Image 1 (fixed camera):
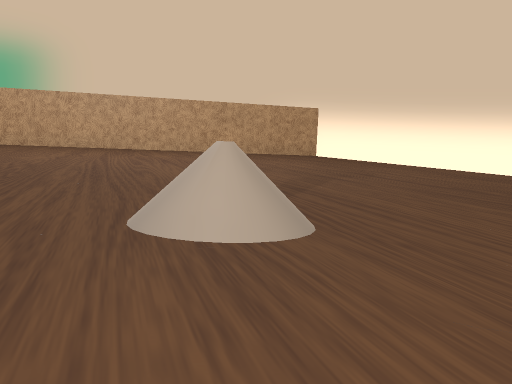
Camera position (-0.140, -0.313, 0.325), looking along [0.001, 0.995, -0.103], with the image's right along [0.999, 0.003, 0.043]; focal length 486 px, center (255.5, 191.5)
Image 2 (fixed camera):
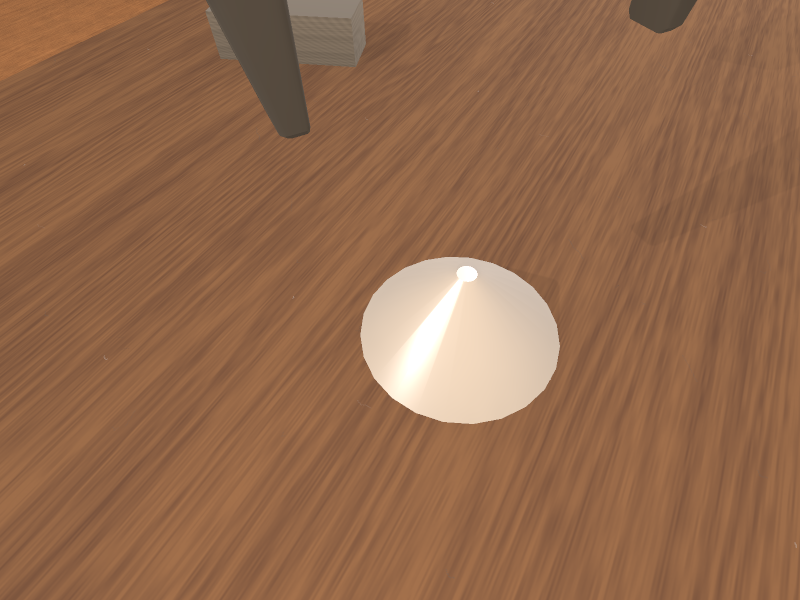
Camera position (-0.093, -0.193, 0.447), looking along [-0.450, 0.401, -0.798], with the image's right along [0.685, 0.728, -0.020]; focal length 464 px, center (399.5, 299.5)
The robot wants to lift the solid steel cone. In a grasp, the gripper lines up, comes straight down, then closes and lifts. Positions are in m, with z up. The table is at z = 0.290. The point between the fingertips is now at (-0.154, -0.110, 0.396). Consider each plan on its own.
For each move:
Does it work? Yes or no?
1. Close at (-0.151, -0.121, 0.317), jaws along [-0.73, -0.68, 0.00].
No
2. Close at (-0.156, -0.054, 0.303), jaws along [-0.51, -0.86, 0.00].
No
